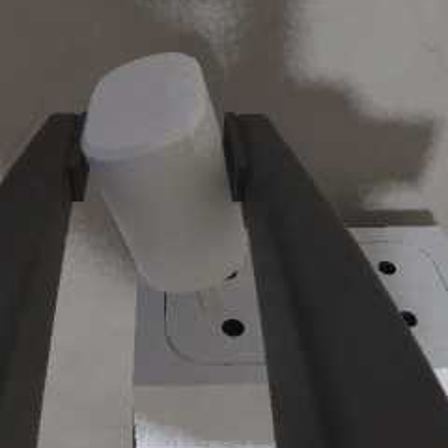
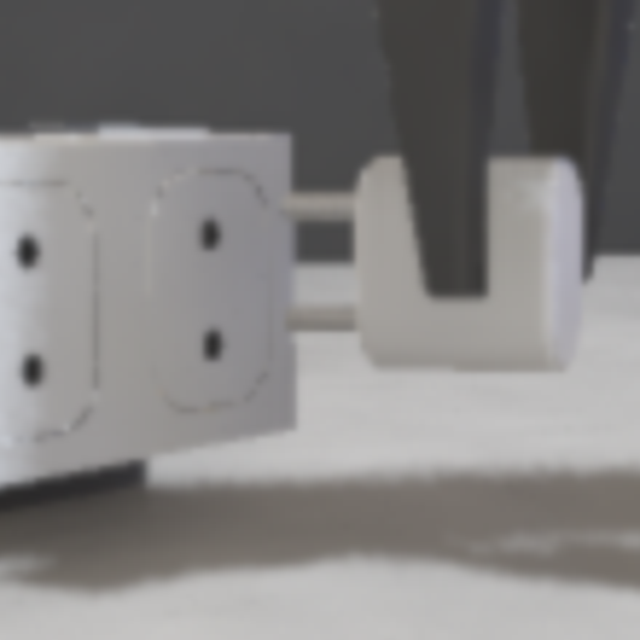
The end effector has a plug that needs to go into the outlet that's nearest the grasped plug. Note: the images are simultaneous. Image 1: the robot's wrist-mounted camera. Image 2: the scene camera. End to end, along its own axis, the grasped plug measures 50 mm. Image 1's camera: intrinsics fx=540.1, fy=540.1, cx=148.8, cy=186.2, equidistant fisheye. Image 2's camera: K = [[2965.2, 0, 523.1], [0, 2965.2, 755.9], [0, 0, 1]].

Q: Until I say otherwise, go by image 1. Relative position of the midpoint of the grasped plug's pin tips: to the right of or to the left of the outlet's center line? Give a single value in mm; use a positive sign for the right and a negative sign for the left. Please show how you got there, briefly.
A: Leading end at (211, 280), outlet at (229, 298)
Gap along the axis ≈ 11.8 mm
Pushed straight in, it lands at (207, 313)
Its miss has a component of 20.1 px to the left
Scale that way ≈ 3.98 px/mm
Offset = 20.1 / 3.98 = 5.1 mm
So: -5.1

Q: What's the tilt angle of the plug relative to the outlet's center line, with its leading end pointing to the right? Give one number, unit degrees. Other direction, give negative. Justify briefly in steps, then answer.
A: Leading end at (211, 280)
50 mm back along its center line: (141, 94)
If it were straight, that would be at (228, 82)
The difference has a component of 85.6 px to the left
At about 5.64 px/mm, that's 85.6 / 5.64 = 15.2 mm
Its back end leans asin(15.2 / 50) = 18° that way, so its leading end points to the right
So: +18

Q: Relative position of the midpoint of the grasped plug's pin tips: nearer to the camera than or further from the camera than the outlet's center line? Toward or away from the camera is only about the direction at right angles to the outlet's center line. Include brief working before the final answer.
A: Image 1: leading end at (211, 280), outlet at (229, 298)
Image 2: leading end at (286, 262), outlet at (211, 290)
Let g be the gap along the axis, d the offset away from image 1's camera, and s the offset to the right in image 1
s ≈ -5.0 mm
In image 1 it looks 3.5 mm out along the axis: 0.67 g + 0.74 d + 0.02 s = 3.5
In image 2 it looks -5.5 mm across the axis (down is positive): 1.0 d - 0.06 s = -5.5
Solving: g = 11.8 mm, d = -5.8 mm
So: nearer
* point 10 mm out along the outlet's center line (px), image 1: (233, 271)
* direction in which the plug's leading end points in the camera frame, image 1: [0.32, 0.76, 0.56]
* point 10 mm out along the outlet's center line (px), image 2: (257, 293)
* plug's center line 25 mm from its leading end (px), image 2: (424, 264)
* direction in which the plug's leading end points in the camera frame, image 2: [-0.97, -0.06, 0.25]
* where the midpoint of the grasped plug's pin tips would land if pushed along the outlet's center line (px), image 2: (232, 259)

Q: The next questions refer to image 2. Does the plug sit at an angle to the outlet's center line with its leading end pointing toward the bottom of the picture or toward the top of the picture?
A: down

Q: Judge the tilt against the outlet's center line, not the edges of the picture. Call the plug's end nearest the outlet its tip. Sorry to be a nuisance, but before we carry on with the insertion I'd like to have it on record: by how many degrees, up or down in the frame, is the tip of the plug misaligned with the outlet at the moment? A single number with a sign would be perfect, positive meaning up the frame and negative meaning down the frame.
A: -2°
